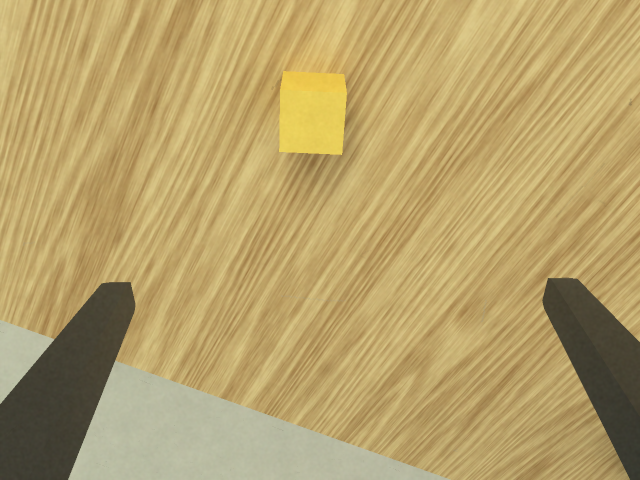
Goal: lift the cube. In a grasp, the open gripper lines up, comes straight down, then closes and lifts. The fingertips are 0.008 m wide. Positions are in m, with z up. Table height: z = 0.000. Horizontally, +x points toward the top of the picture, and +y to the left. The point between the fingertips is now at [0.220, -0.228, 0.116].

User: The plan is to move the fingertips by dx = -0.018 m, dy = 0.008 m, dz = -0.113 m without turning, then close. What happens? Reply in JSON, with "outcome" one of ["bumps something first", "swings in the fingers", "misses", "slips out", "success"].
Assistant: {"outcome": "misses"}

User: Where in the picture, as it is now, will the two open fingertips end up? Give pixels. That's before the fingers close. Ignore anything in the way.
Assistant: [198, 157] and [418, 155]
